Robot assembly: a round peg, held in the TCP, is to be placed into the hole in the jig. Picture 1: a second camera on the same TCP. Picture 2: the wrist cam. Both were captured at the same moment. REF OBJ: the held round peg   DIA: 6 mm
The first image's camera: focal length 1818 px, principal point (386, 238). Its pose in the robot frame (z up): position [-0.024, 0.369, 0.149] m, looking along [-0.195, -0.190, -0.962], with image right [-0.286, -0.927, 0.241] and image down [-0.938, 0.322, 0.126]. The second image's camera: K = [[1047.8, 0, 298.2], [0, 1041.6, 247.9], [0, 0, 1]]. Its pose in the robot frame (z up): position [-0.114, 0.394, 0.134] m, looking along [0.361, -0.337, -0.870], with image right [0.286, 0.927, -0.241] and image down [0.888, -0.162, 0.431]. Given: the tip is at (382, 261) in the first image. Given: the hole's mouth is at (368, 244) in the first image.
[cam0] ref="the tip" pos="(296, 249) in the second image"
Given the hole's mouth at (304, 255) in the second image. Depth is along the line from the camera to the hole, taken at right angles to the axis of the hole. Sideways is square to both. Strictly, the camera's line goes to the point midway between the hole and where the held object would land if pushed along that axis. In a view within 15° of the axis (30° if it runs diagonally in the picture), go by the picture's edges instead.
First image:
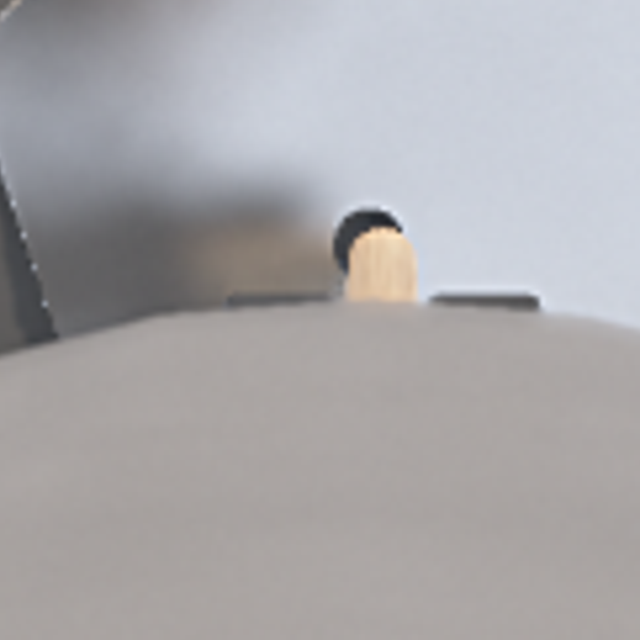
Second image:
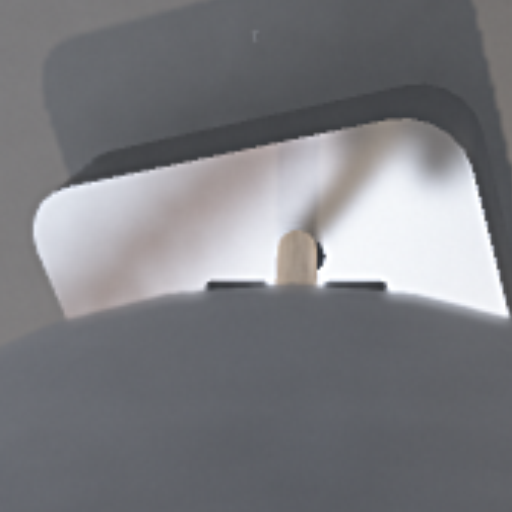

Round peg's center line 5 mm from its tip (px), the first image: (382, 278)
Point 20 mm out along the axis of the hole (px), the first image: (428, 277)
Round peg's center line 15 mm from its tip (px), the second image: (296, 280)
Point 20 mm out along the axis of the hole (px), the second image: (270, 318)
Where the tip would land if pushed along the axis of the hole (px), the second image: (298, 246)
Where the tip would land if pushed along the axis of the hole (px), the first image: (380, 259)
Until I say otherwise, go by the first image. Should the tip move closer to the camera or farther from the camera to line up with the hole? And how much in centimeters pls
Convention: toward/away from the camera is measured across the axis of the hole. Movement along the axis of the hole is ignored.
Closer, 0.16 cm
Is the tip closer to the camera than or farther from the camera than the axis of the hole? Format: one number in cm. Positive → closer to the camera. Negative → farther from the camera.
-0.16
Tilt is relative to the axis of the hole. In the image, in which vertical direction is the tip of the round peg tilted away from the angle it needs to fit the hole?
Up
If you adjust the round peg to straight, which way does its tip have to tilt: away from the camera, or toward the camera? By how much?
Toward the camera, 7 degrees
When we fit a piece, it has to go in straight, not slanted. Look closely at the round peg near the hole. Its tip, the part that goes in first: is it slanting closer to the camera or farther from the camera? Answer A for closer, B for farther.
B
